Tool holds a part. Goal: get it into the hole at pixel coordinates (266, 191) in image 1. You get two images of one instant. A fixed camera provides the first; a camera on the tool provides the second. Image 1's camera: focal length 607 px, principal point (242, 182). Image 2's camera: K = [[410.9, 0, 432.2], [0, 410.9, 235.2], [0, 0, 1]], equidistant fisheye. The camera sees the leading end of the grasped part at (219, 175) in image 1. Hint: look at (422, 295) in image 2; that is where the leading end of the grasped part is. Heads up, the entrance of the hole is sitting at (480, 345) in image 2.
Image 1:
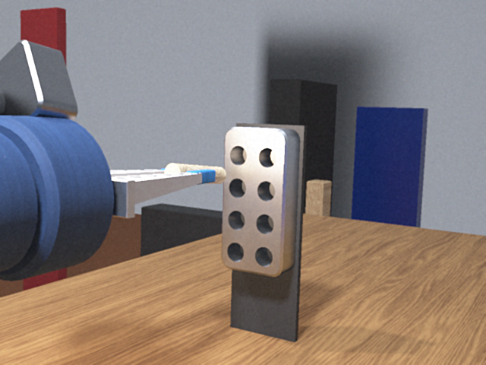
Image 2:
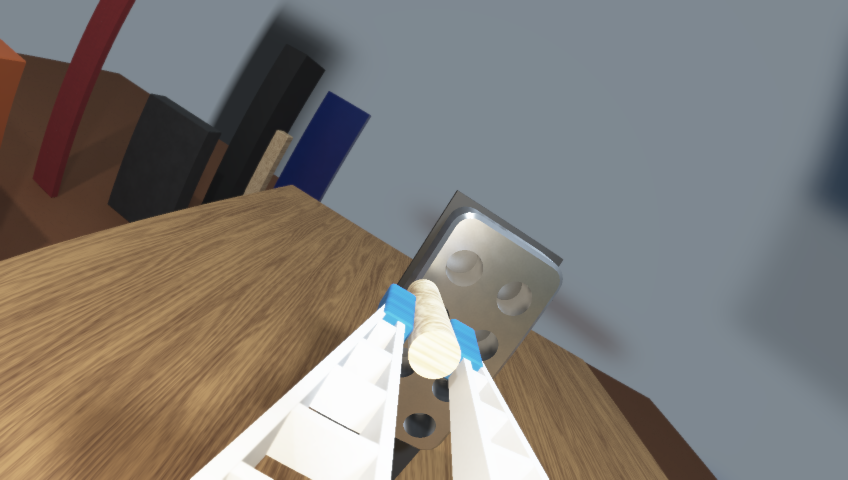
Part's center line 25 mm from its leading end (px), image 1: (199, 174)
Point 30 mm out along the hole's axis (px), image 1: (244, 195)
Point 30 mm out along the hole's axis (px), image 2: (491, 383)
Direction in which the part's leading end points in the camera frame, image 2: [-0.07, -0.10, 0.99]
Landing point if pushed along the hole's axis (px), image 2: (423, 286)
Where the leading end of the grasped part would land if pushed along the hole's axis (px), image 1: (226, 174)

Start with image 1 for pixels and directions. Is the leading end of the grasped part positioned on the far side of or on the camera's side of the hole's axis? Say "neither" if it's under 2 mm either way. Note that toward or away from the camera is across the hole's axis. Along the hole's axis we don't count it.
Far side

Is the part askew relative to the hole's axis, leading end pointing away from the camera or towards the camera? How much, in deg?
2° away

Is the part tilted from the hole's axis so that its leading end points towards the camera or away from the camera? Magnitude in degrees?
2° away

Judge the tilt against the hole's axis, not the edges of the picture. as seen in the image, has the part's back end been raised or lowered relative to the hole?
it's been raised.

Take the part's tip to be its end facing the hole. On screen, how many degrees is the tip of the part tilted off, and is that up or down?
6°, down

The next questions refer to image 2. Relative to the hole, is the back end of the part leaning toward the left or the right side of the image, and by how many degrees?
Toward the right side, 4 degrees

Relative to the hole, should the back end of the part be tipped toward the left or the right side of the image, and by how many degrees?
Toward the left side, 4 degrees
